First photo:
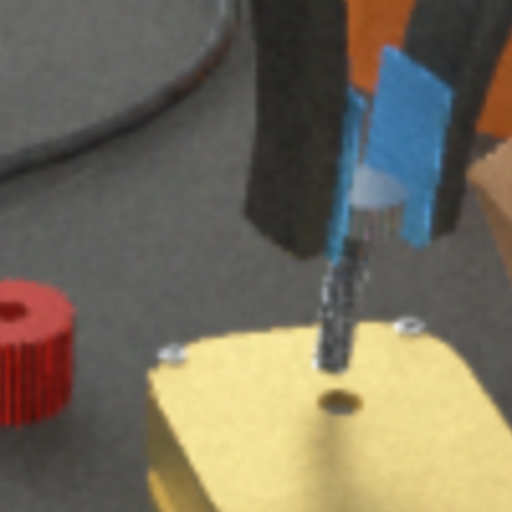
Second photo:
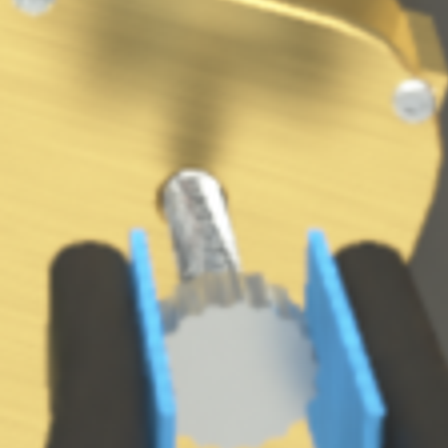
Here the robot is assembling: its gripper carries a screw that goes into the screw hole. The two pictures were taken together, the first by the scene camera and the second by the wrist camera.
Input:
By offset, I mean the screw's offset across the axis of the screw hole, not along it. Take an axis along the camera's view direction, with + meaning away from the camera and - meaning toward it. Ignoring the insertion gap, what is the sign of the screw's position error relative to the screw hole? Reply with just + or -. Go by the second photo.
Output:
-
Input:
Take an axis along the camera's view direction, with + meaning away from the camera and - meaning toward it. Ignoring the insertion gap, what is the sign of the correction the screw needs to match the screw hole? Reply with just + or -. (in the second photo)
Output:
+
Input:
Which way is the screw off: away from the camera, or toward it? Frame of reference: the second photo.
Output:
toward
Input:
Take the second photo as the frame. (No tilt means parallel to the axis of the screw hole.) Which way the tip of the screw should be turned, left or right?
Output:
It should be turned to the right.
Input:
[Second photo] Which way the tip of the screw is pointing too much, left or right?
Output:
It points too much to the left.
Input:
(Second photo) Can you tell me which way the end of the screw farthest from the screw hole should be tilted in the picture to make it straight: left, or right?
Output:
Left
